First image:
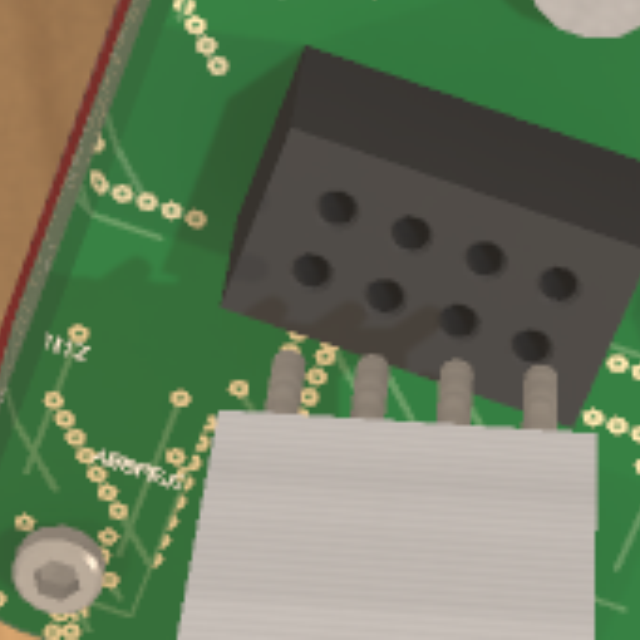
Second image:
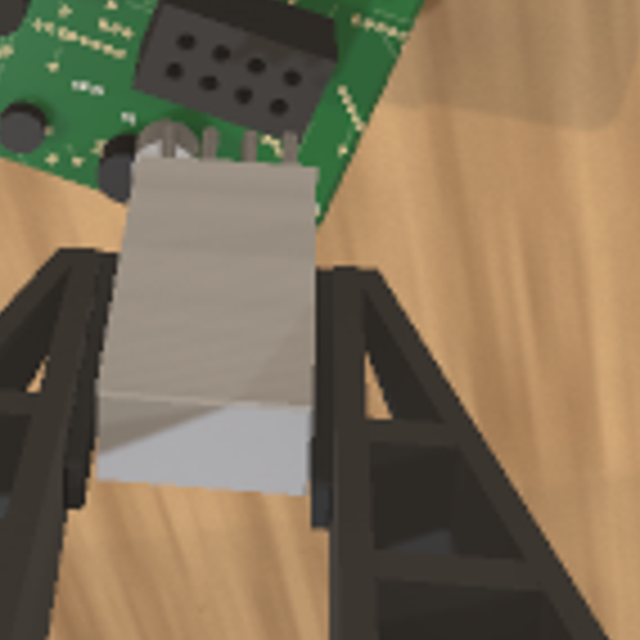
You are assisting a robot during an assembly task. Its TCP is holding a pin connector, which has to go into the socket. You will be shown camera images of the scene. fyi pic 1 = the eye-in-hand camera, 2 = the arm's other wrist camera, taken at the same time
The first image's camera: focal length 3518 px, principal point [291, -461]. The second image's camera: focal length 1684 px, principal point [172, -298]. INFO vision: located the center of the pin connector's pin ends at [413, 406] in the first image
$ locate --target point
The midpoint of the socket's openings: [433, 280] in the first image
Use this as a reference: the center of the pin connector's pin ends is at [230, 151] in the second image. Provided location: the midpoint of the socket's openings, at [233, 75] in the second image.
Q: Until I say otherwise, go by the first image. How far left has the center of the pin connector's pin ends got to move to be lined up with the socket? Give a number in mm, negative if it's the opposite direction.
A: -0.4

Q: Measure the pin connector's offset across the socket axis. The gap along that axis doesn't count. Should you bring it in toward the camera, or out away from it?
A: Out away from it

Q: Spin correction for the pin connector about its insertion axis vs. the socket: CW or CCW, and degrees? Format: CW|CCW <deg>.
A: CW 18.1
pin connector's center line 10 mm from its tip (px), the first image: [399, 555]
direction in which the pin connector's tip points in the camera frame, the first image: [0.09, -0.35, 0.93]
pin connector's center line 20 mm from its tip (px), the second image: [215, 308]
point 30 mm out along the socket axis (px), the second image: [212, 293]
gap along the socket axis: 10.8 mm
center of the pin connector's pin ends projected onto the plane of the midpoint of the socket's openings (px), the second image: [236, 82]
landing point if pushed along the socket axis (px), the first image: [427, 265]
